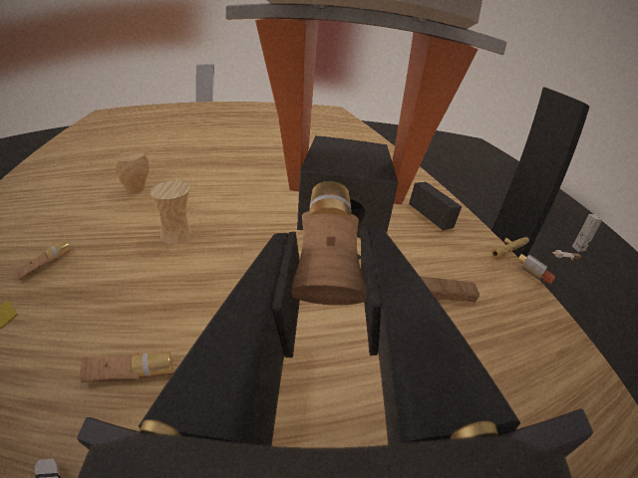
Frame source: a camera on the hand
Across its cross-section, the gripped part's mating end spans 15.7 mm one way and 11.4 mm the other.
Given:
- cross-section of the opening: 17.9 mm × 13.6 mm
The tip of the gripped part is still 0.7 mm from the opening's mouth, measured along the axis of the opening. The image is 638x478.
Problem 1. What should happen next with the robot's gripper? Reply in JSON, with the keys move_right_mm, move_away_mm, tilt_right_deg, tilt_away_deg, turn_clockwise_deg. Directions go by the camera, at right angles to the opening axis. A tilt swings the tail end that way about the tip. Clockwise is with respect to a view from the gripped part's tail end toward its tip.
{"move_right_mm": 7.4, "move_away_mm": 8.9, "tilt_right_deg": -4, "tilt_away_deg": 2, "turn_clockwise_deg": 1}
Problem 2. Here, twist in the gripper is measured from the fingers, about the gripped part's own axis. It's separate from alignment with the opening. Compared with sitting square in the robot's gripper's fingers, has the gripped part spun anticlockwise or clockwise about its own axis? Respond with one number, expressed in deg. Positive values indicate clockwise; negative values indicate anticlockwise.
+8.4
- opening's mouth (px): [345, 212]
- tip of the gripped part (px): [330, 193]
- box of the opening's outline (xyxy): [325, 198, 365, 225]
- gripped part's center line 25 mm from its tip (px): [330, 221]
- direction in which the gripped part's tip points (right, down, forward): [0.04, -0.53, 0.85]
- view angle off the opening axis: 29.0 deg
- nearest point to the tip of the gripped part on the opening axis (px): [345, 213]
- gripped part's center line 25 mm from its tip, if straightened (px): [325, 223]
